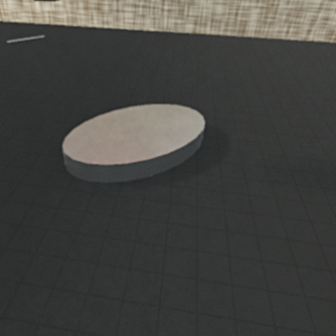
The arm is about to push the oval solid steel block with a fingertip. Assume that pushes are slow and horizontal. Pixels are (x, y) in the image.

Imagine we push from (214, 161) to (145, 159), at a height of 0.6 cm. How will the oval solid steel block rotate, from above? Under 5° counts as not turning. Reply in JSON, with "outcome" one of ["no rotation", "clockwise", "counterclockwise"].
{"outcome": "clockwise"}
